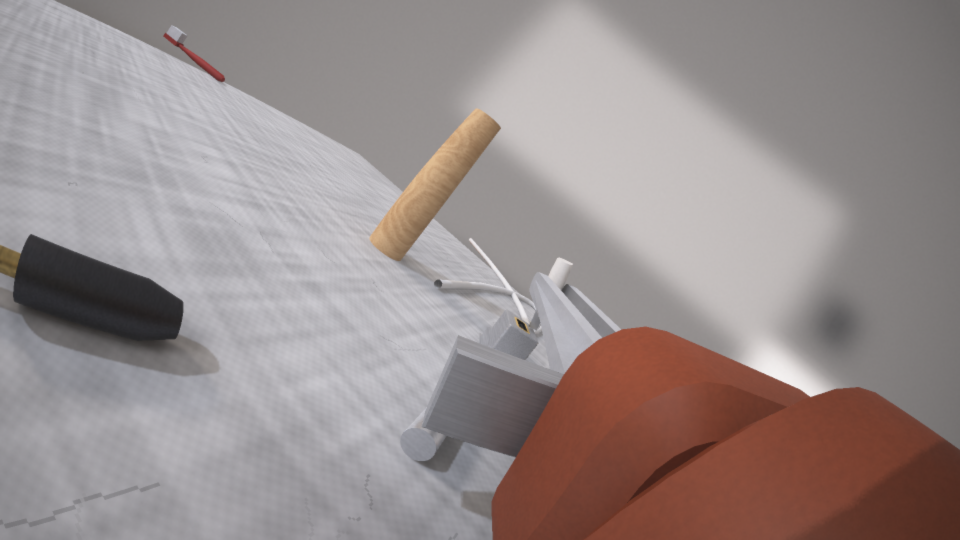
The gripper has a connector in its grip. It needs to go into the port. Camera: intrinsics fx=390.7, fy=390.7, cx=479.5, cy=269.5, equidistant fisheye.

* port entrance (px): [521, 325]
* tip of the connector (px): [534, 326]
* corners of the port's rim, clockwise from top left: [516, 318], [524, 323], [527, 332], [518, 326]
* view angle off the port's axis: 78°
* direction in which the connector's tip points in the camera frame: [-0.39, 0.90, 0.19]
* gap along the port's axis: 2 mm
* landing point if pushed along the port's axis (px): [532, 329]
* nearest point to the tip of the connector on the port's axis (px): [524, 321]
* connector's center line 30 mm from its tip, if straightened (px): [572, 276]
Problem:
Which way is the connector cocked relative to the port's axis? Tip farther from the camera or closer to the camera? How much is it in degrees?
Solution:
farther, 5°
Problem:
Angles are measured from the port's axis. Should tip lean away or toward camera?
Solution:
toward
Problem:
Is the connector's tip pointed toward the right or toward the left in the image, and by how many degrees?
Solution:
Toward the right, 11°
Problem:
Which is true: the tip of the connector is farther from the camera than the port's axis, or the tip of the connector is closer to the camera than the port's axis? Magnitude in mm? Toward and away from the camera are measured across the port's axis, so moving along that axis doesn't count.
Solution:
Hard to tell from this view: somewhere between 2 mm farther and 13 mm farther. I'd look again from closer, or from another side.
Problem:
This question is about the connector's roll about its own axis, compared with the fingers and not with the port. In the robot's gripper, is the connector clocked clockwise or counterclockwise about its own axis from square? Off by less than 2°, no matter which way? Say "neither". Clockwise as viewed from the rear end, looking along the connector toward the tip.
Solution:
clockwise
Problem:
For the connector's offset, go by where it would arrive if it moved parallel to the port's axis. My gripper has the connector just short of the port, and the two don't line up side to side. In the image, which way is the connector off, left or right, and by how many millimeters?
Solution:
Right, 5 mm
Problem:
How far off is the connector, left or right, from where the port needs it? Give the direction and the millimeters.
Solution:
5 mm right
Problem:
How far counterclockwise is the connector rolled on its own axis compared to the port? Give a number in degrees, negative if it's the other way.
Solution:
-20
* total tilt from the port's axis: 12°
